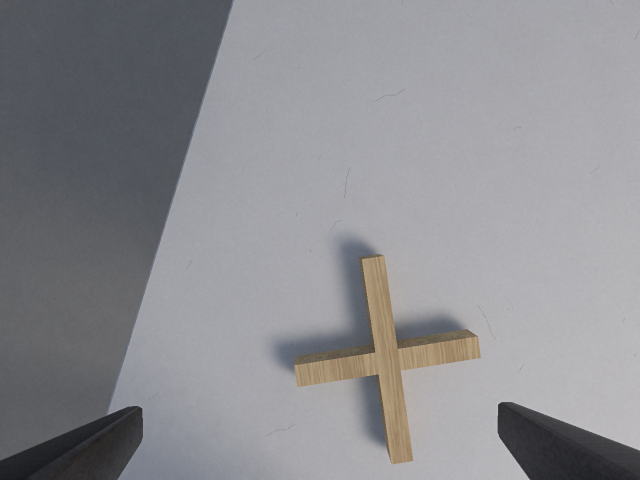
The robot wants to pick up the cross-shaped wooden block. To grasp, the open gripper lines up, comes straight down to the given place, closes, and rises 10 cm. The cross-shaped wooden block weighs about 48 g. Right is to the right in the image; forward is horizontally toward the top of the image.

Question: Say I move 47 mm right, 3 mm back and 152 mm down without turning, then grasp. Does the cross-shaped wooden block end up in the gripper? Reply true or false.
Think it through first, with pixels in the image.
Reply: Open fingertips: (306, 308) and (449, 307)
Their height above the table: 11 mm
Way in: clear.
The fingers overlap it by 6 mm from their tips.
Width at the pads: 18 mm
Once gripped, the pads press on it about 5° from head-on.
Weight: about 48 g
Center of mass: (385, 357), 39 mm horizontally from the middle of where it's gripped
The pads can hold that.
Answer: true
